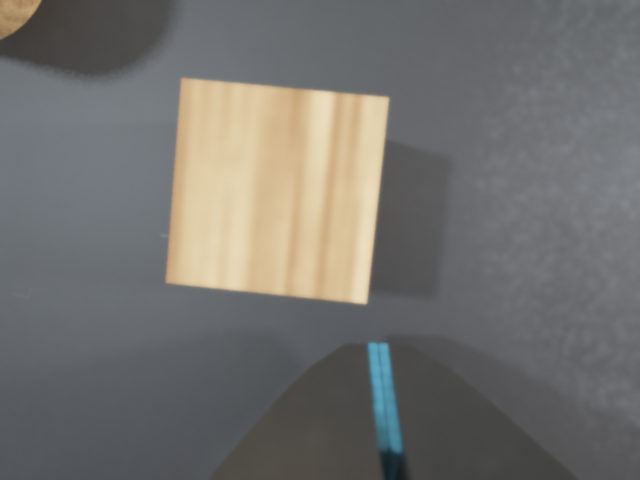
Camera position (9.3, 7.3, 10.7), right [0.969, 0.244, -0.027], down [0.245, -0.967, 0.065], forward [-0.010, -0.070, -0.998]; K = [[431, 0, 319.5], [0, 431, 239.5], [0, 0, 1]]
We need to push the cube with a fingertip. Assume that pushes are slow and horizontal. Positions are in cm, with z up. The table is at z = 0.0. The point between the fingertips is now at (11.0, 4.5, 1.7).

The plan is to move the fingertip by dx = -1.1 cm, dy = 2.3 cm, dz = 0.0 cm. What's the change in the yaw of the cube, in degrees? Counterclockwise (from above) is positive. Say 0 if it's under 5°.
16

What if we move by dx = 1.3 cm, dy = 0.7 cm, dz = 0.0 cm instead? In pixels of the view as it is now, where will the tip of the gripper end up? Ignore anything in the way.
(444, 344)
